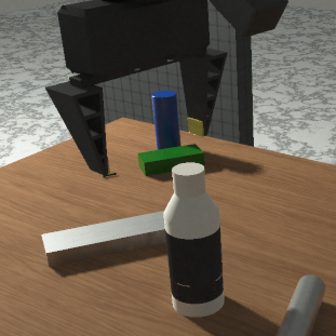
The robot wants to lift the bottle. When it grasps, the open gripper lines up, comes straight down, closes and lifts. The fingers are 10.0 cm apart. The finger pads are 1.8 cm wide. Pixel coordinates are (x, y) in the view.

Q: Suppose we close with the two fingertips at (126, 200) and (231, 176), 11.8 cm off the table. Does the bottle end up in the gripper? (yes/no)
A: yes
